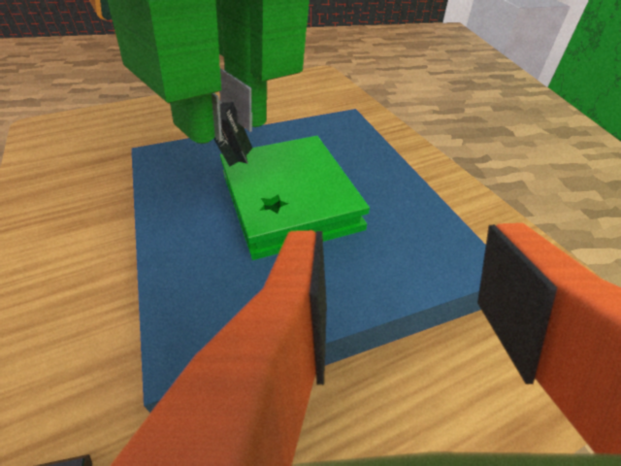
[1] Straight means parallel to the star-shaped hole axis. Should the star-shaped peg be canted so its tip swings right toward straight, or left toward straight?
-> Left
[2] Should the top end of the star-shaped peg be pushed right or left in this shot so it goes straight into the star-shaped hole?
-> Right.
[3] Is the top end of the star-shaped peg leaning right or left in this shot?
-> Left.
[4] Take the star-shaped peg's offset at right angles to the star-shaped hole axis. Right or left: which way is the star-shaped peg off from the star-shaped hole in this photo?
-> It's off to the left.
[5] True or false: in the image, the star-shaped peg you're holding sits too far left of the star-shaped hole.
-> True
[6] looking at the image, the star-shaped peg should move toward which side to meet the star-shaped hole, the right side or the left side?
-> the right side
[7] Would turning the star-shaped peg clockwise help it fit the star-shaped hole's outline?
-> Yes.
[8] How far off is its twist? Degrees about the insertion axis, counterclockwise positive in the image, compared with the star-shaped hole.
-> +21
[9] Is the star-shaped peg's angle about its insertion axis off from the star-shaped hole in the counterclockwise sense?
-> Yes.
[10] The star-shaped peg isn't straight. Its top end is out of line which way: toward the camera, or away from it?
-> toward
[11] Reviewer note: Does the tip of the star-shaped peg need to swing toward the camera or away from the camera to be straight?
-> The tip needs to swing 21° toward the camera.
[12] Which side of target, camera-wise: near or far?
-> Far.
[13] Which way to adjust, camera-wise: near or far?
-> Near.
